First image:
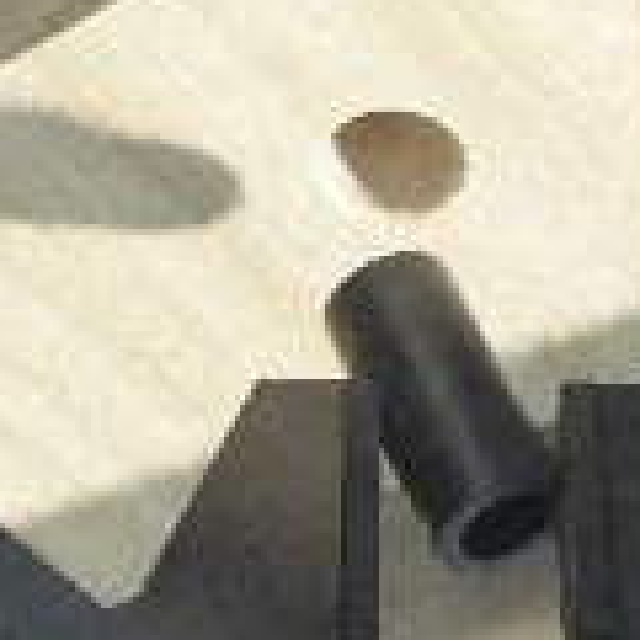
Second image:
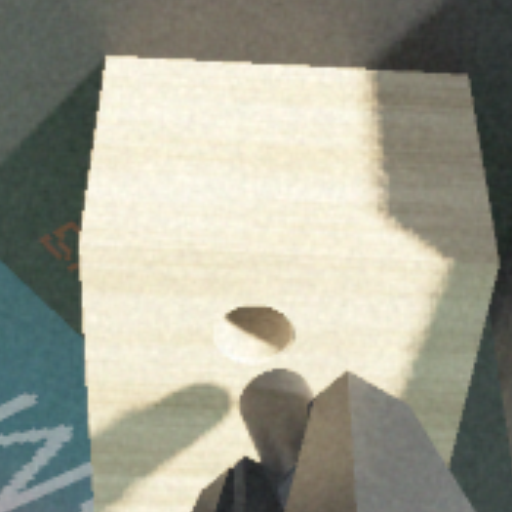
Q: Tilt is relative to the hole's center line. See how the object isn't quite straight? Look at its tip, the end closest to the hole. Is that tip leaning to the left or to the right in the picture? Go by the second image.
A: Left
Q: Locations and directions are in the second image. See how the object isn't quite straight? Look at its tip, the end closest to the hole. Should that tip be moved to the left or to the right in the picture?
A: Right
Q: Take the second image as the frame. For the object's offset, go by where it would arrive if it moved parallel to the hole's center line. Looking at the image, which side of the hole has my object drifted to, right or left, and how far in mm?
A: Right, 2.0 mm
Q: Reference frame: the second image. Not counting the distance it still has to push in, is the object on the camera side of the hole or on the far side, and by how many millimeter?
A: On the far side, 1.6 mm.
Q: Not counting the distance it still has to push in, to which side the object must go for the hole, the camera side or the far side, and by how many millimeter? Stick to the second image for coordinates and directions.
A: To the camera side, 1.6 mm.
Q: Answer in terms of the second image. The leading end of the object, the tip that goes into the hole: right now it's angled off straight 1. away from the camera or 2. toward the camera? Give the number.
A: 1
